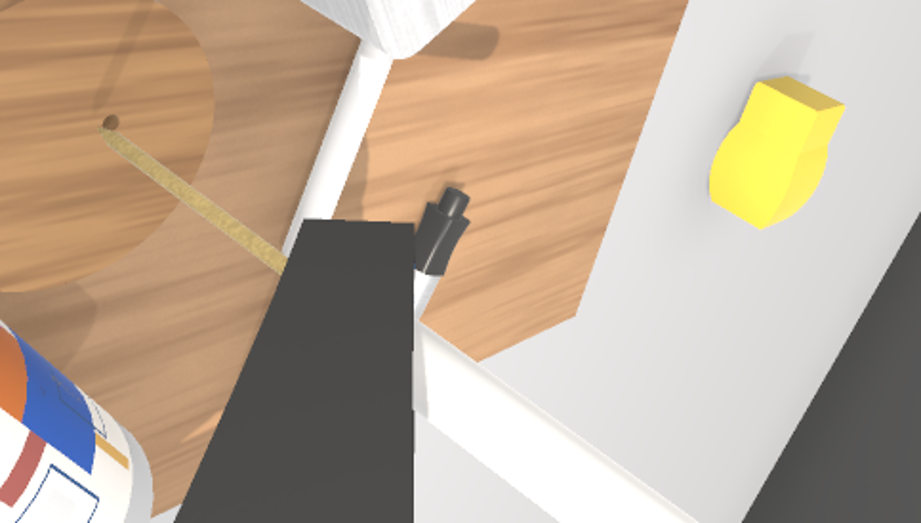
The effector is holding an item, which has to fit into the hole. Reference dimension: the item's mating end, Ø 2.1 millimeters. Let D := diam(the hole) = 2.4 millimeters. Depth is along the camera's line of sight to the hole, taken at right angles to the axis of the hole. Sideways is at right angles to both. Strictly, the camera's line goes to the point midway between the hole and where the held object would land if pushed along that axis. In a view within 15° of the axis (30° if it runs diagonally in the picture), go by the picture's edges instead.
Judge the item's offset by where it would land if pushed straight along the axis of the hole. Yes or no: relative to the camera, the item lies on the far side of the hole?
No
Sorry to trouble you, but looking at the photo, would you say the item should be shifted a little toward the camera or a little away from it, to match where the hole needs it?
away
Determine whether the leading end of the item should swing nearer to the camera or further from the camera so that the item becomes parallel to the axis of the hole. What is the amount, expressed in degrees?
4° further
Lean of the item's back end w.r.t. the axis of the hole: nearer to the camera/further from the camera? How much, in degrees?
4° further
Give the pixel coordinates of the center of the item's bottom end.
(98, 128)
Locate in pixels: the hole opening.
(111, 123)
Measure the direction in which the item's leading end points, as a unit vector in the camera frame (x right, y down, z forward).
[-0.77, -0.50, 0.40]
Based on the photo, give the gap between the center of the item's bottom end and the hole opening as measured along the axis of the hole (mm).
1.8
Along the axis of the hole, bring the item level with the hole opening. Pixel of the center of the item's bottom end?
(90, 121)
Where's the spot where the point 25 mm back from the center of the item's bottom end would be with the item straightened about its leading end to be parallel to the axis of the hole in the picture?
(218, 225)
